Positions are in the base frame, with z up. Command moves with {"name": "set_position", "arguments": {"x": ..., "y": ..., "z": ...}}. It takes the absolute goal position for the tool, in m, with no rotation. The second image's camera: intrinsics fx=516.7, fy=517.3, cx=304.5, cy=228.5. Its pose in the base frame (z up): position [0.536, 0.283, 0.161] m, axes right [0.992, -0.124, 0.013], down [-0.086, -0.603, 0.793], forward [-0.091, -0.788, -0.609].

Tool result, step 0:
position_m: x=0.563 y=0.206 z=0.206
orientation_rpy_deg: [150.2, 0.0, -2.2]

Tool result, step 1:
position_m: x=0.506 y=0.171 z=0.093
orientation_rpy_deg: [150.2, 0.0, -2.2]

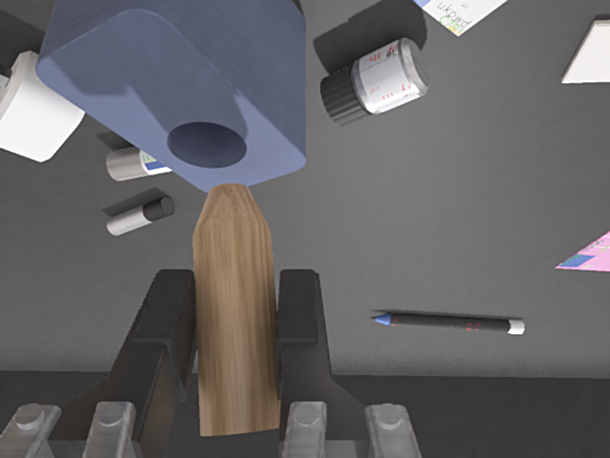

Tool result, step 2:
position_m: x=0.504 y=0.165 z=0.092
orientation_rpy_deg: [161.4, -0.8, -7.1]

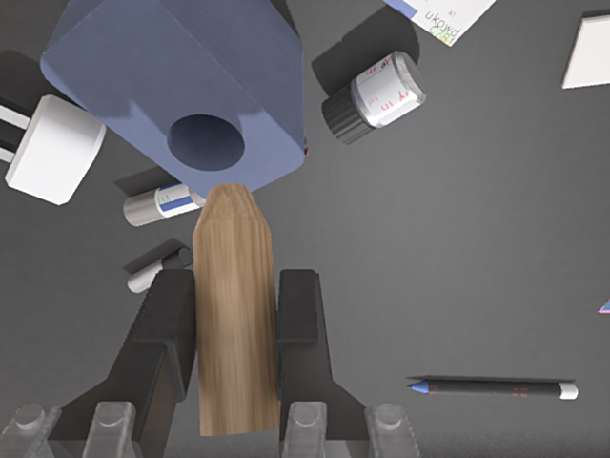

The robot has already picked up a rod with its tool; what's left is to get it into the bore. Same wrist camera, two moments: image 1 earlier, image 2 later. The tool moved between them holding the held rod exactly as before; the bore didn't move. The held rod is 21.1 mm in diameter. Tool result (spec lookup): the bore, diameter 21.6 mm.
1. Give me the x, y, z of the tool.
x=0.504 y=0.165 z=0.092

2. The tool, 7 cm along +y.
{"name": "set_position", "arguments": {"x": 0.504, "y": 0.235, "z": 0.092}}

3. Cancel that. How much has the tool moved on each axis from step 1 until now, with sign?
x=-0.002 y=-0.006 z=-0.001
